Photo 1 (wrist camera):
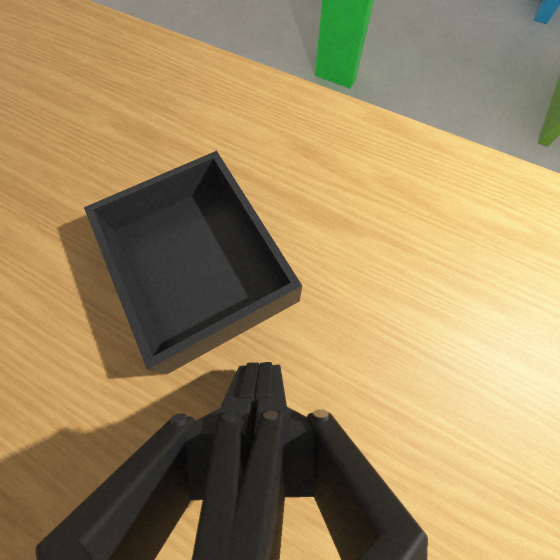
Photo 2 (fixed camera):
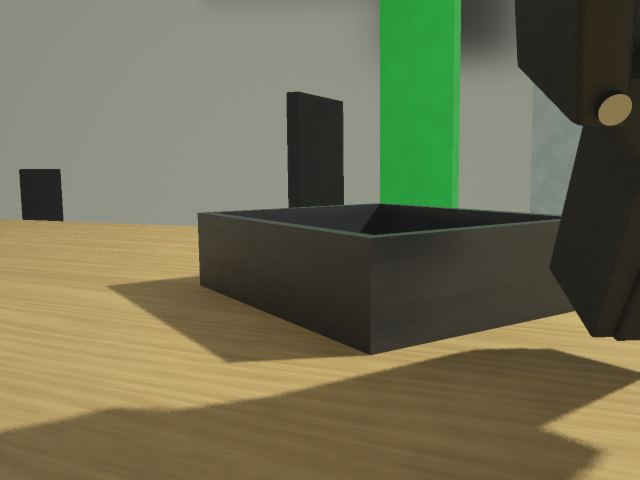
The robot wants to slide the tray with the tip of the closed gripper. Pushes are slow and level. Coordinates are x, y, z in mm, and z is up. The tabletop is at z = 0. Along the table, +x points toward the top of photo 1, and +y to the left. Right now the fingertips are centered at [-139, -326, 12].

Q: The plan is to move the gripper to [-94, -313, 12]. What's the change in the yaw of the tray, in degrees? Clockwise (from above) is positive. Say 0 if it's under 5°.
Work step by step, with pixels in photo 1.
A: The push goes from [260, 387] to [237, 294].
In photo 1, it goes mostly up.
The center of mass is at [195, 258].
The push's line passes right of the center of mass.
Pushing up, right of the center of mass, turns it counterclockwise.
Answer: -8

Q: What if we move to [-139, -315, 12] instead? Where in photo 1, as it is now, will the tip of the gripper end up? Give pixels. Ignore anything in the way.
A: [236, 387]
